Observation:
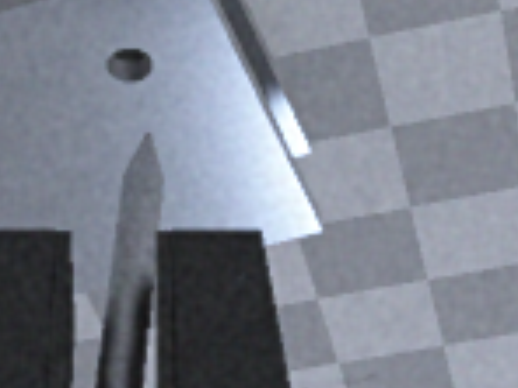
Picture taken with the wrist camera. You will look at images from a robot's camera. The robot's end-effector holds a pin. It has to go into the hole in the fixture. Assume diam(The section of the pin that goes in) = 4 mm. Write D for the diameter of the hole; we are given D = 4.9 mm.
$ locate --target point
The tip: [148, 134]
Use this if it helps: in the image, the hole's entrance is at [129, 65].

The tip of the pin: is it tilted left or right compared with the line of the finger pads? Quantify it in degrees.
5° right
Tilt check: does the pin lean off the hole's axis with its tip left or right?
Right
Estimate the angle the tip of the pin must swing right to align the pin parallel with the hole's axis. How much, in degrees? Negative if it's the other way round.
-5
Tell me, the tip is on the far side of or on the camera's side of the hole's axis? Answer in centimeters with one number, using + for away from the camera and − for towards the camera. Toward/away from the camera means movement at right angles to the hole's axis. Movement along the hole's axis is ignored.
0.09
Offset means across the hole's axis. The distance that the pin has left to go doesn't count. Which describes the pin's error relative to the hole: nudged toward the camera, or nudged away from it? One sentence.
It's nudged away from the camera.
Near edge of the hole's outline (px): [129, 48]
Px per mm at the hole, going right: 9.4
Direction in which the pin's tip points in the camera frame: [0.09, -0.56, 0.82]
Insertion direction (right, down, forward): [0.00, -0.58, 0.82]
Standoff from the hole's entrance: 0.92 cm
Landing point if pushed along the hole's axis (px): [148, 71]
